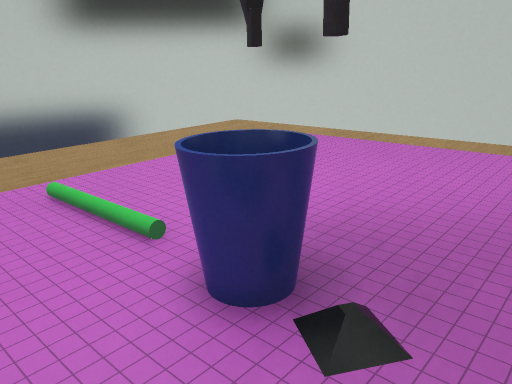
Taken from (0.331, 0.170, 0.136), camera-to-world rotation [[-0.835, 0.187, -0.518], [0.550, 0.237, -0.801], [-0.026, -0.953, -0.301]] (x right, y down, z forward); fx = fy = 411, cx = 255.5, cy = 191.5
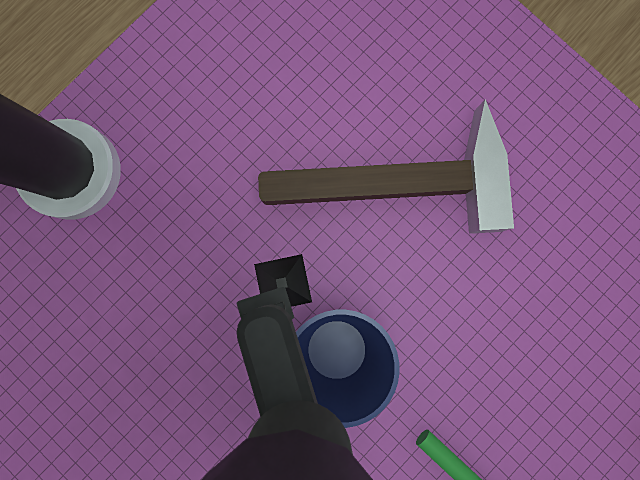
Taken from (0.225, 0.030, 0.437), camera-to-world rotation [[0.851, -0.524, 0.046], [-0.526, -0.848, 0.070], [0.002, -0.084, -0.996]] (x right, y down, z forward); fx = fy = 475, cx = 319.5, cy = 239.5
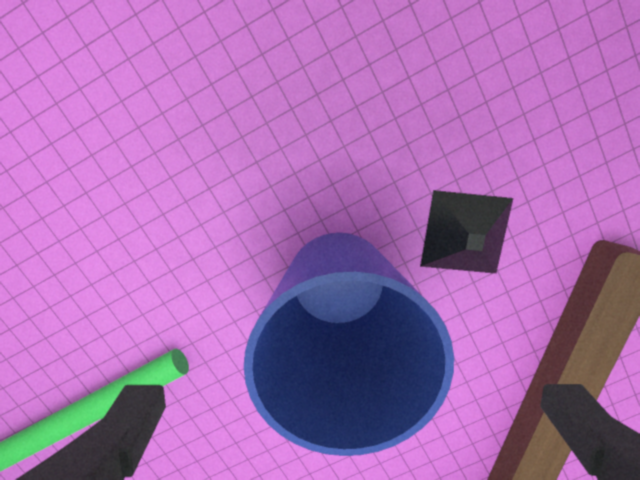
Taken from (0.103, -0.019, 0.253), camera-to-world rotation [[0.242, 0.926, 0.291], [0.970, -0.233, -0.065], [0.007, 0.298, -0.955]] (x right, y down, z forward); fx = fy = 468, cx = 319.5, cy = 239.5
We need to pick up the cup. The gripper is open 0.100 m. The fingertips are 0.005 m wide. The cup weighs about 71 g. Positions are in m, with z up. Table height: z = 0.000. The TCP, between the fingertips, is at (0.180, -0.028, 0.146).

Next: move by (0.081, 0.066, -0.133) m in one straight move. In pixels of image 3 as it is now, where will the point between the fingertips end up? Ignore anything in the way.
(478, 347)

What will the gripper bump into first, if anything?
The cup

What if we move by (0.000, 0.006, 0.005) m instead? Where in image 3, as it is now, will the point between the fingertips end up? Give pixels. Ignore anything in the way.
(379, 404)

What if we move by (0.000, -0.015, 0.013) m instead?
(297, 441)

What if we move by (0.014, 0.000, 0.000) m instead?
(365, 437)
